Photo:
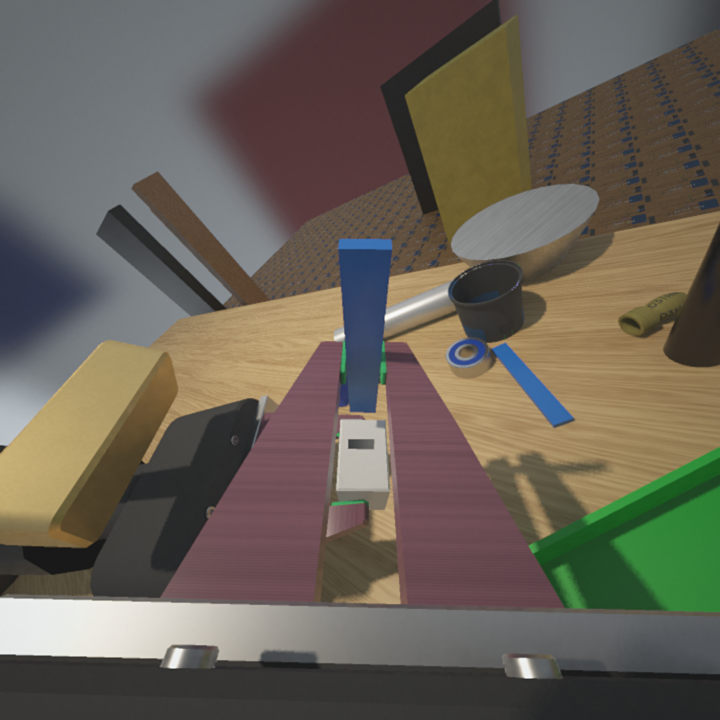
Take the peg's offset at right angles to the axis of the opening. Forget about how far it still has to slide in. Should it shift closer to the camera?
Yes
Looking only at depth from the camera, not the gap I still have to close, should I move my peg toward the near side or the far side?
Toward the near side.
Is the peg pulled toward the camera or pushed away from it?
pushed
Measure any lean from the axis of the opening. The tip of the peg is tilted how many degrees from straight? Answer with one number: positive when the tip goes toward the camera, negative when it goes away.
-4°
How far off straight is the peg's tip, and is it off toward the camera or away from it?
4°, away from the camera
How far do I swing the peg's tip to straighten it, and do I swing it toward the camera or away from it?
4°, toward the camera
